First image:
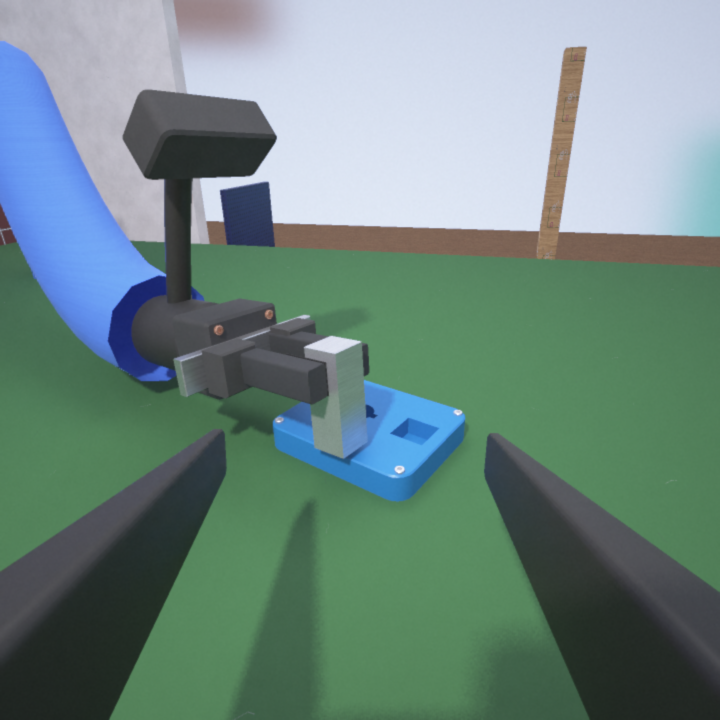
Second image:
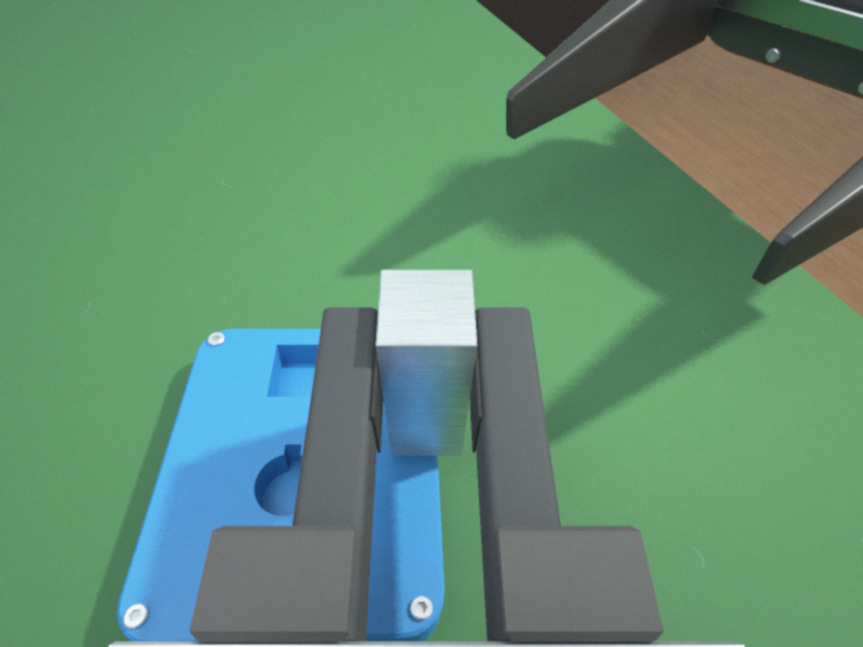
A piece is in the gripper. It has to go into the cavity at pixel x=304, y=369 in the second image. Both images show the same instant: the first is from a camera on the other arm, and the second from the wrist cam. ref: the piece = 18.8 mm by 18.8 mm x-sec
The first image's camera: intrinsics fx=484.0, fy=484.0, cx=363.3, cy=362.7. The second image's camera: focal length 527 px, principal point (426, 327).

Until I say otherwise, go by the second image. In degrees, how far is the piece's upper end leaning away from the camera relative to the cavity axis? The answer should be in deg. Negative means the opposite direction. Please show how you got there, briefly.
If it were straight, the piece would be seen about 30° from end-on
It's seen about 25° from end-on
Its upper end leans 30 - 25 = 5° closer to the camera, so its tip points farther from the camera
So: -5
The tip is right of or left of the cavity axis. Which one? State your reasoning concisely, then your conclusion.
Tip at (426, 423), cavity at (304, 369)
Gap along the axis ≈ 3.4 mm
Pushed straight in, it lands at (426, 429)
Its miss has a component of 115.4 px right
Scale that way ≈ 3.43 px/mm
Offset = 115.4 / 3.43 = 33.6 mm
So: right
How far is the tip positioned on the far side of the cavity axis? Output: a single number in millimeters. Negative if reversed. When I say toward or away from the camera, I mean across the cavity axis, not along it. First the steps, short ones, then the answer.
The second image: tip at (426, 423), cavity at (304, 369)
The first image: tip at (341, 445), cavity at (414, 430)
Let g be the gap along the axis, d the offset away from the second image's camera, and s the offset to the right in the second image
s ≈ 33.6 mm
In the second image it looks -22.5 mm out along the axis: 0.6 g + 0.79 d - 0.13 s = -22.5
In the first image it looks -8.9 mm out along the axis: 0.84 g - 0.2 d - 0.5 s = -8.9
Solving: g = 3.3 mm, d = -25.5 mm
So: -25.5
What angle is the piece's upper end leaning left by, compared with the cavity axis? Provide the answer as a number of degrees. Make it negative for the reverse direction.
3
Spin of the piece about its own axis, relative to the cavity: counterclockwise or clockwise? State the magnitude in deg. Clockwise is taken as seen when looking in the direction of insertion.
clockwise, 2°
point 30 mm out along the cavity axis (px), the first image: (416, 380)
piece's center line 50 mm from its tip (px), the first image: (333, 350)
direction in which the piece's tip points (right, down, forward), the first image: [0.06, 0.94, 0.35]
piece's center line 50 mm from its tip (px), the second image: (426, 314)
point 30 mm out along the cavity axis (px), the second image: (288, 302)
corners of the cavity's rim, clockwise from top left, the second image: (276, 344), (338, 344), (333, 396), (266, 396)
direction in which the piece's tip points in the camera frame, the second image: [0.00, 0.59, 0.81]
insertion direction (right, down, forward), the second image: [-0.04, 0.65, 0.76]
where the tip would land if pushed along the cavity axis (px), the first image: (341, 450)
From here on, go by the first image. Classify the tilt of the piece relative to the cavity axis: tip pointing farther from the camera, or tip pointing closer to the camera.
closer
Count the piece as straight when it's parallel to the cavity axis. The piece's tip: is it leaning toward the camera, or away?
toward
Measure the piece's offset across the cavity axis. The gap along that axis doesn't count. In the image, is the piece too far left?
Yes
